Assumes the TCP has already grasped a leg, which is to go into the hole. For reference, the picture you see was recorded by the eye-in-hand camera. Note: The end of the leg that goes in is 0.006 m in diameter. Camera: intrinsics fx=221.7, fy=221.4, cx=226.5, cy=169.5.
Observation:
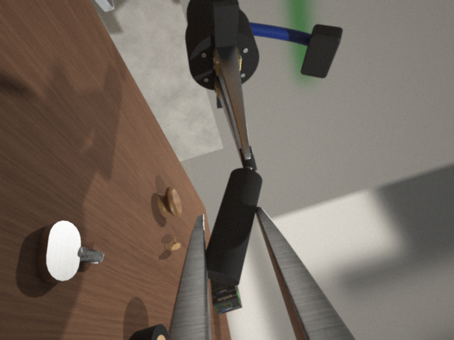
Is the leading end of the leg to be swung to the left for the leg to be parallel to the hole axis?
Yes
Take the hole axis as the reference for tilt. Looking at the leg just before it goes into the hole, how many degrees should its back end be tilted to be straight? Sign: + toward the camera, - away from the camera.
-22°
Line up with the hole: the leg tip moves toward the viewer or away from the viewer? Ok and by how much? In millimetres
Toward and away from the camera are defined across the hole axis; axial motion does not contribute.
Can't tell exactly from this view: somewhere between 3.0 mm away and 14.0 mm away. I'd look again from closer, or from another side.
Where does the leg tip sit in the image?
[248, 168]
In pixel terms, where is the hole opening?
[250, 170]
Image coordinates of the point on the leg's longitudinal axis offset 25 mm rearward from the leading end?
[242, 192]
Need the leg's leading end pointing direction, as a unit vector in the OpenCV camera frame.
[0.26, -0.75, 0.61]
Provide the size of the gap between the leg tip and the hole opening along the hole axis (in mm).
2.4
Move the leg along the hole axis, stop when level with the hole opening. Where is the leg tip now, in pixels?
[248, 166]
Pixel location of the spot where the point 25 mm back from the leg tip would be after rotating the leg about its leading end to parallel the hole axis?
[255, 196]
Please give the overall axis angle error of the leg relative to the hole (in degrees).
30
